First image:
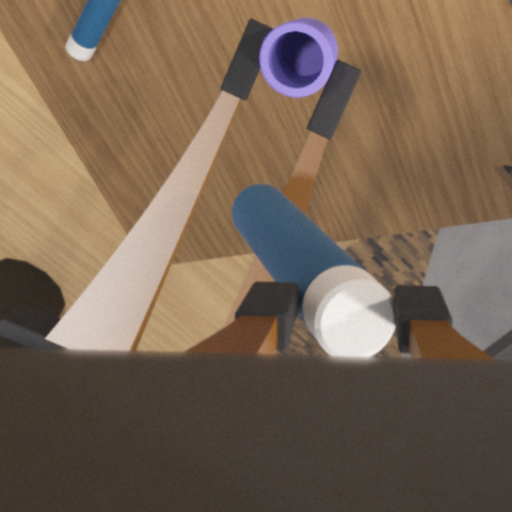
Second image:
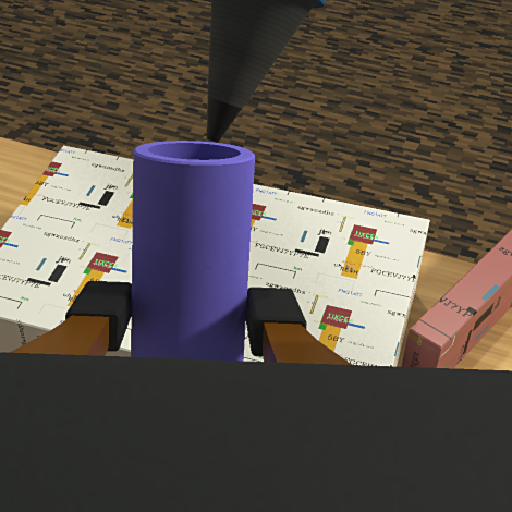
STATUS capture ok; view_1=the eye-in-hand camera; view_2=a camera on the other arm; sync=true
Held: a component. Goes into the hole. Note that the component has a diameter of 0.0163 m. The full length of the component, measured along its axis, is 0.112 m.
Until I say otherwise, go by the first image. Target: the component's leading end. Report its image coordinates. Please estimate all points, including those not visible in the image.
(246, 196)
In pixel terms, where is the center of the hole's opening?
(295, 60)
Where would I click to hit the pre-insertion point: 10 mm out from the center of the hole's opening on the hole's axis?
(293, 62)
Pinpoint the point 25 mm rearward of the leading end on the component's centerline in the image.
(263, 215)
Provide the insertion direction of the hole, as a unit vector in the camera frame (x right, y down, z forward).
[0.01, -0.30, 0.95]
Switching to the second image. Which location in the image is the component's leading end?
(212, 140)
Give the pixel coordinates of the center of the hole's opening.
(194, 150)
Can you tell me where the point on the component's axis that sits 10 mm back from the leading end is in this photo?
(236, 68)
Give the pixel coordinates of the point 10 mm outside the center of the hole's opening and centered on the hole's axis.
(196, 95)
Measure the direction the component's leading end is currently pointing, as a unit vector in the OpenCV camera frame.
[-0.32, 0.93, 0.16]
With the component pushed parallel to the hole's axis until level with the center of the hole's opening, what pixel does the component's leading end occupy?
(209, 207)
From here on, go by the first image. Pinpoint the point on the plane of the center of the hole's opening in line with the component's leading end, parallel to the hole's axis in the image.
(250, 190)
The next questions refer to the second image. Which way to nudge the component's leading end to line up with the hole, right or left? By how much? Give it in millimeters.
2.7 mm left
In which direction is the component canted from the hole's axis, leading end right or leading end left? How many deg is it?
16 deg left
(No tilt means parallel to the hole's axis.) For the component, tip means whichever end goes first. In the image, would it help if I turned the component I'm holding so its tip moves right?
Yes
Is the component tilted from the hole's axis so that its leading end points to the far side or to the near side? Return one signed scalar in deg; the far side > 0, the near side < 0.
-8
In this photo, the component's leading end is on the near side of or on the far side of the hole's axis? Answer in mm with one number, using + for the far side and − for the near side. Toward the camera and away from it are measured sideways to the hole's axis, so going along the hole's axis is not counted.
-42.6
